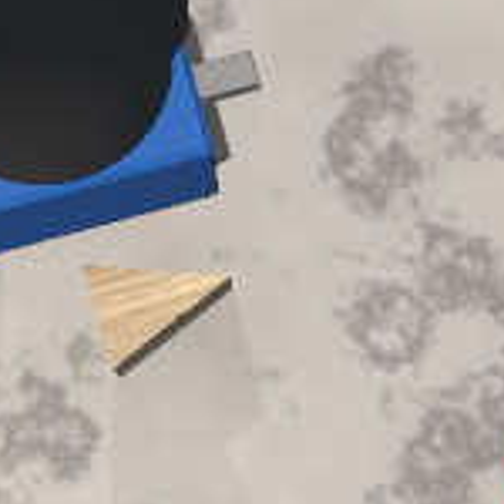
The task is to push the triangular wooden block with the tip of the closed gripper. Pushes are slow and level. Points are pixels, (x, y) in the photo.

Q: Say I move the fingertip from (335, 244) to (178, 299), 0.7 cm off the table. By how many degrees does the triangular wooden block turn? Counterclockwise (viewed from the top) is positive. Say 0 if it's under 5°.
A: 0
